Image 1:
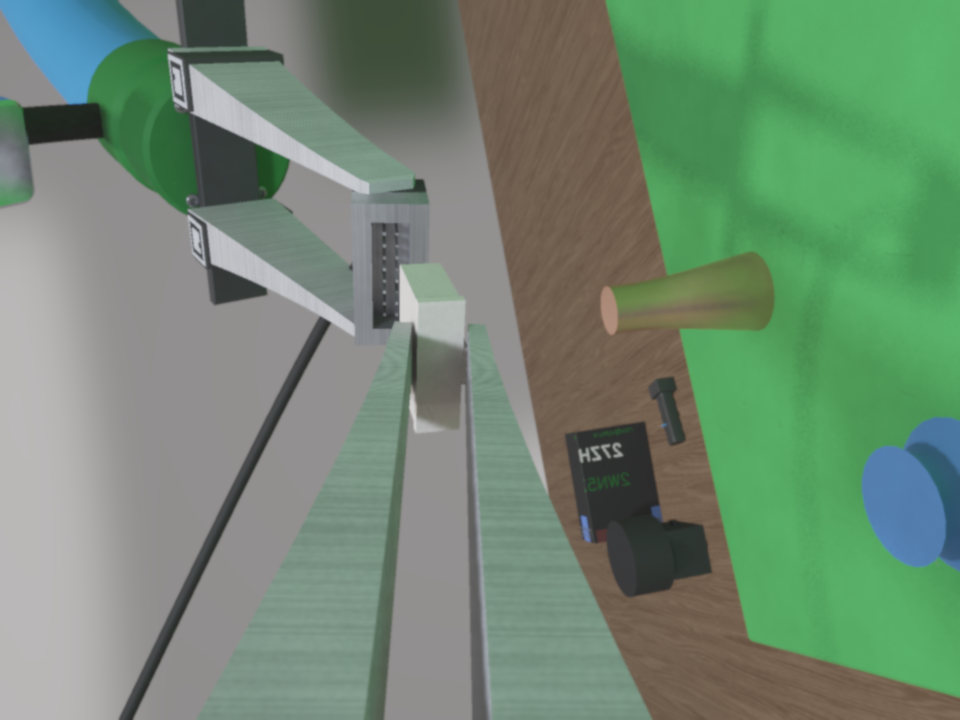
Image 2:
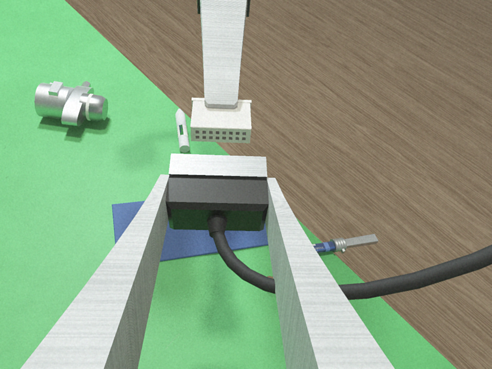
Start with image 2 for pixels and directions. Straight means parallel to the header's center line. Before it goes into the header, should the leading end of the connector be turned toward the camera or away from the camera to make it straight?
away
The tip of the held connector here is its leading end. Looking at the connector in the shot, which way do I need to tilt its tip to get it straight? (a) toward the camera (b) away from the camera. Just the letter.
b
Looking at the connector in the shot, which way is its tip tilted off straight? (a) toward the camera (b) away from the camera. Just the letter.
a
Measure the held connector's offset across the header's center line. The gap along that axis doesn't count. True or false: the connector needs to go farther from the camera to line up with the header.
False
